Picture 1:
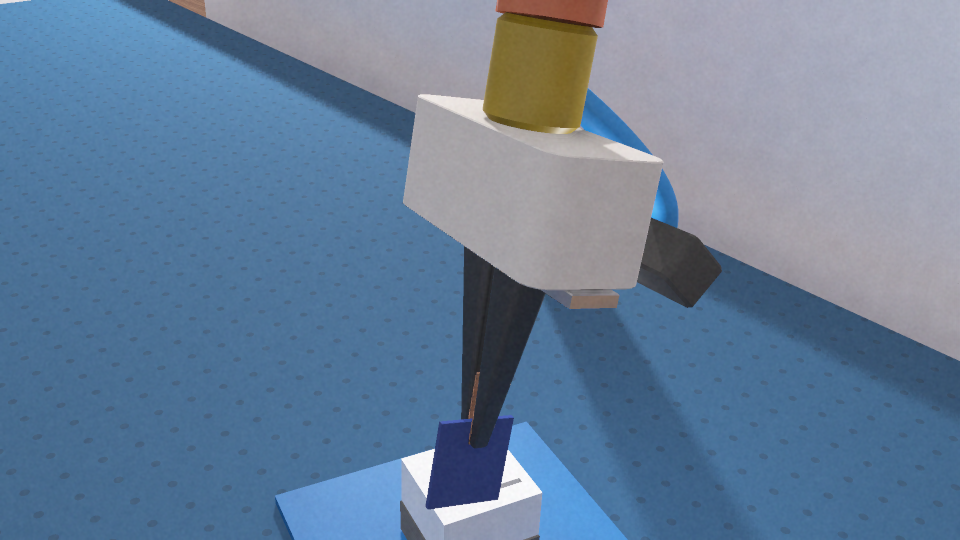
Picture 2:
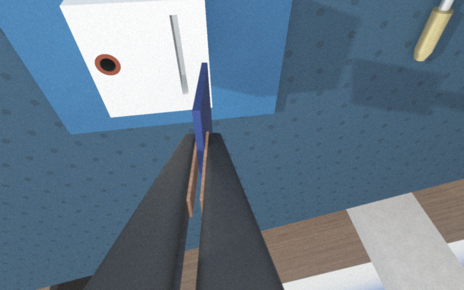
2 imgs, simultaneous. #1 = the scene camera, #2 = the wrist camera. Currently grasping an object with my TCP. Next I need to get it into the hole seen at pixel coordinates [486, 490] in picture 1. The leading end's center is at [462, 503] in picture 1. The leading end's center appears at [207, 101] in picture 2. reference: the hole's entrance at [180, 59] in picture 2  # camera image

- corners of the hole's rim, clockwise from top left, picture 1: [450, 500], [519, 477], [522, 481], [452, 504]
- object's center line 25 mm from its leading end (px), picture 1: [470, 455]
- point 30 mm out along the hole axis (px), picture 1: [489, 442]
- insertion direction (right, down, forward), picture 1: [-0.04, 0.87, 0.48]
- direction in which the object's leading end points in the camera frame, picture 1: [-0.16, 0.94, 0.29]
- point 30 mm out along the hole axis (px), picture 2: [182, 102]
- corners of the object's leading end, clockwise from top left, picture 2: [201, 62], [207, 62], [212, 133], [207, 133]
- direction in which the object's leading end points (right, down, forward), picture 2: [-0.03, -0.61, 0.79]
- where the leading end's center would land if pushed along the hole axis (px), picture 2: [206, 91]
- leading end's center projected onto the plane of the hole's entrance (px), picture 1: [461, 515]
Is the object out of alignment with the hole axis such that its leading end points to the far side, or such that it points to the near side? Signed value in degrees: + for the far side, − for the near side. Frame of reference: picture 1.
-12
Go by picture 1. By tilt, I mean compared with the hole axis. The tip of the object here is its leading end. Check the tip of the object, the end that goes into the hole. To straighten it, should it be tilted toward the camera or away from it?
Away from it
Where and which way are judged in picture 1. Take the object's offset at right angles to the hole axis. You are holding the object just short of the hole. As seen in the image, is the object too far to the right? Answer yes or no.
No
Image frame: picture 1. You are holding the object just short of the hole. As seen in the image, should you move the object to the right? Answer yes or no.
Yes
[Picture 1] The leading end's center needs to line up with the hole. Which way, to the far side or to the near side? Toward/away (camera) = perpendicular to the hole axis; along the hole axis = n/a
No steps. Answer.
far side
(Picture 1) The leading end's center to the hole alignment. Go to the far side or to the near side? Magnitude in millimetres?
far side, 17.5 mm
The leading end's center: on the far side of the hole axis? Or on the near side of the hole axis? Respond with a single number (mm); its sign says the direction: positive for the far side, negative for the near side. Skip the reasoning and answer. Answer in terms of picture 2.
18.1
